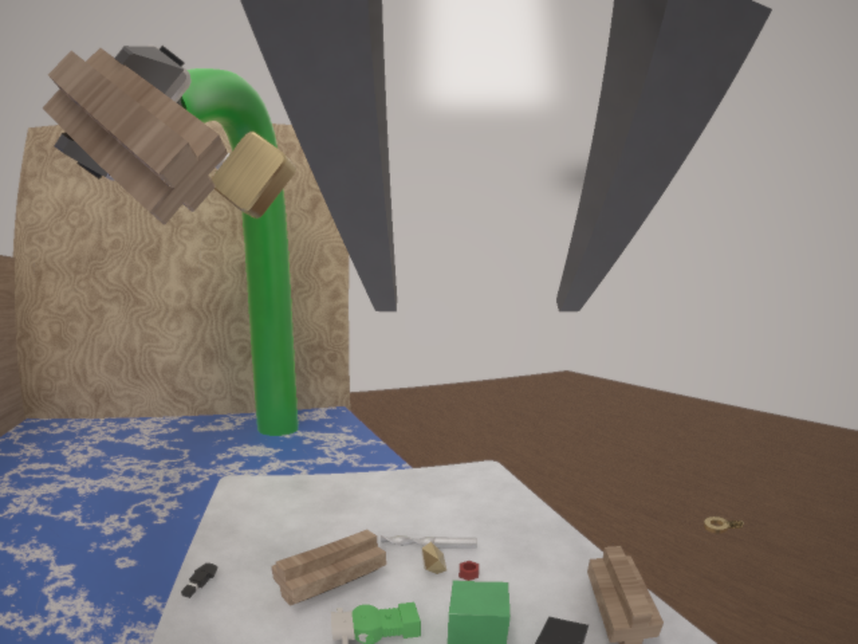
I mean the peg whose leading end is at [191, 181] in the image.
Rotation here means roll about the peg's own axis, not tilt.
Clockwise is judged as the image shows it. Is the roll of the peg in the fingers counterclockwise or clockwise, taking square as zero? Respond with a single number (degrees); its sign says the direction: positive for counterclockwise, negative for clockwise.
-13

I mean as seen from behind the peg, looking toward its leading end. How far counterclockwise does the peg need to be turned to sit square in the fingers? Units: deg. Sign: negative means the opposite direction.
-13

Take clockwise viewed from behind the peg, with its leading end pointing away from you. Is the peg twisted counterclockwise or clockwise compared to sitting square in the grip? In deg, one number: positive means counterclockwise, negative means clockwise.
13

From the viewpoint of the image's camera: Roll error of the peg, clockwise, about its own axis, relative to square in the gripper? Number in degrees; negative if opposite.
13
